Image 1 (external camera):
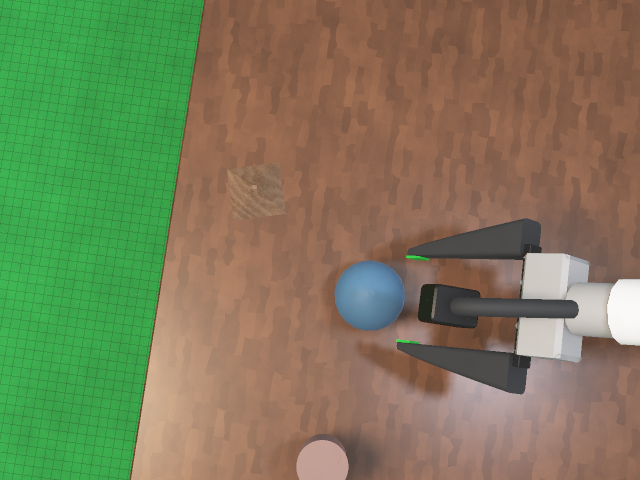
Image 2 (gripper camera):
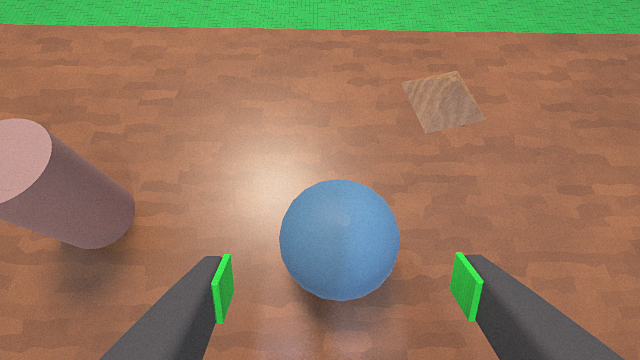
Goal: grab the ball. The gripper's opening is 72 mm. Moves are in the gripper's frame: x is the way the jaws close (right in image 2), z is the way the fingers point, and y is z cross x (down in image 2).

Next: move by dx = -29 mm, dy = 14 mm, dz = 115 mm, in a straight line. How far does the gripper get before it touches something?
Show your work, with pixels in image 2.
Path of the gripper's tip: (343, 271) to (284, 185)
Height above the table: 105 mm to 14 mm
After 54 mm, a finger hits the ball at (381, 230).
Answer: About 54 mm

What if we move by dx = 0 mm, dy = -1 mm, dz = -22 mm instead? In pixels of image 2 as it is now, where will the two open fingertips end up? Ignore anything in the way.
(213, 321) and (485, 318)

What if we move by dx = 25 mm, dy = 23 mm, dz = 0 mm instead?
(310, 327) and (512, 325)

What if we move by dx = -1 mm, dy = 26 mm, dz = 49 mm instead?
(257, 255) and (402, 255)
